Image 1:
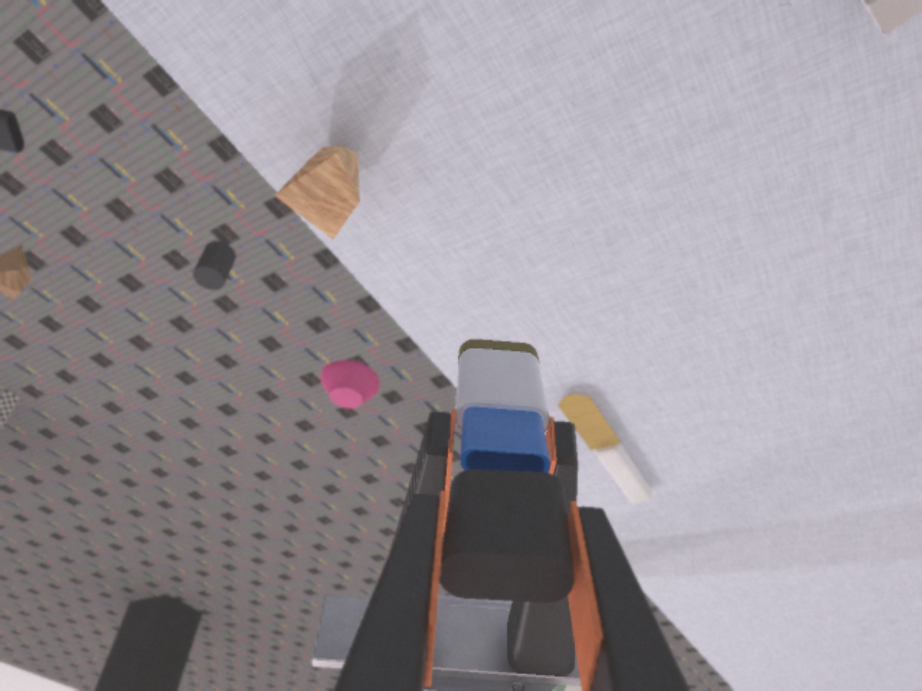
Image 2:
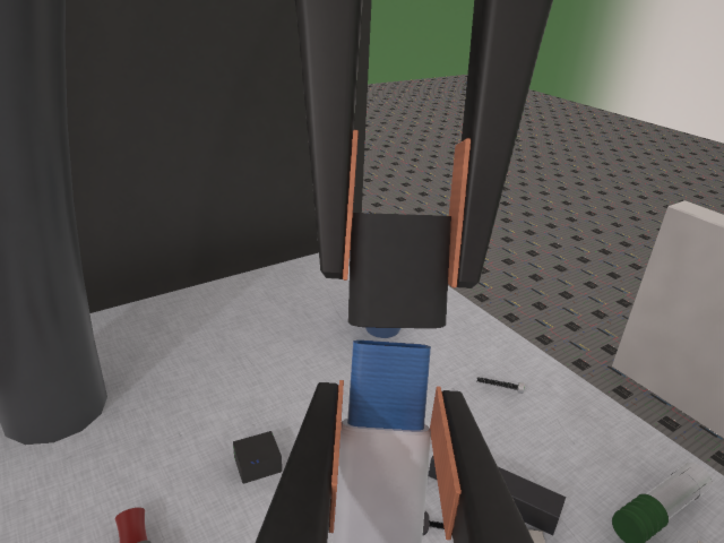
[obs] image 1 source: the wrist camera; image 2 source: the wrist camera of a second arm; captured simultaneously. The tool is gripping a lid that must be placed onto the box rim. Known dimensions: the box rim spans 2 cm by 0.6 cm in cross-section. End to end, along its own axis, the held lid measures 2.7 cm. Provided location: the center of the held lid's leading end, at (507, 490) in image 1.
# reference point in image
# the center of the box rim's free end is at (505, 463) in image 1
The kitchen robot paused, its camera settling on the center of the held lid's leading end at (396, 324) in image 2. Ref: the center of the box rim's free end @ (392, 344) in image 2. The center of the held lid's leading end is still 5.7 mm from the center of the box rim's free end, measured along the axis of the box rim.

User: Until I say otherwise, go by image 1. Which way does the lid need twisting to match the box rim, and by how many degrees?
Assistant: Clockwise, 3.9°

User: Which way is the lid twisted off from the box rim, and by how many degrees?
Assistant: Counterclockwise, 3.9°

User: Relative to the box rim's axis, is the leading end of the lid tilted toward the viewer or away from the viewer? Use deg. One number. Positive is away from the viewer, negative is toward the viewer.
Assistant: -1.8

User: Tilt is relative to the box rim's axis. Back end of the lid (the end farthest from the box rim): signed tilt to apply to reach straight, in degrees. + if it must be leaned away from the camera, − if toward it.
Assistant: -1.8°

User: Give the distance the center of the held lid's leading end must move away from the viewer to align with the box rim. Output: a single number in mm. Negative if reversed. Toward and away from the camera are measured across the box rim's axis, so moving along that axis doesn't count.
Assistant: -3.4

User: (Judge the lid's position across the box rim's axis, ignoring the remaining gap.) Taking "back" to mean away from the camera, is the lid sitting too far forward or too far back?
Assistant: too far back

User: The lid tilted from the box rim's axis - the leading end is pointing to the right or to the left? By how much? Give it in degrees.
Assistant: right, 2.7 degrees

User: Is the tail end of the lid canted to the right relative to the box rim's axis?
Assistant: no

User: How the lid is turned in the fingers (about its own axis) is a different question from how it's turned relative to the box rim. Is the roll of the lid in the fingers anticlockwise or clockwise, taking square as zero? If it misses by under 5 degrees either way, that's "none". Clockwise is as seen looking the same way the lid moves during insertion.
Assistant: none
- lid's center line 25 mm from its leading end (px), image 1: (506, 569)
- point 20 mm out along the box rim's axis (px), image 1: (508, 516)
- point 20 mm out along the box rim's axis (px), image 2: (397, 266)
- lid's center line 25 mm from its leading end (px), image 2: (400, 223)
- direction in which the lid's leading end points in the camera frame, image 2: [-0.03, 0.99, 0.11]
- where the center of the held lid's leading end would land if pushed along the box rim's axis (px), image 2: (395, 346)
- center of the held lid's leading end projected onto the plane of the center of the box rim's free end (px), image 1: (506, 476)
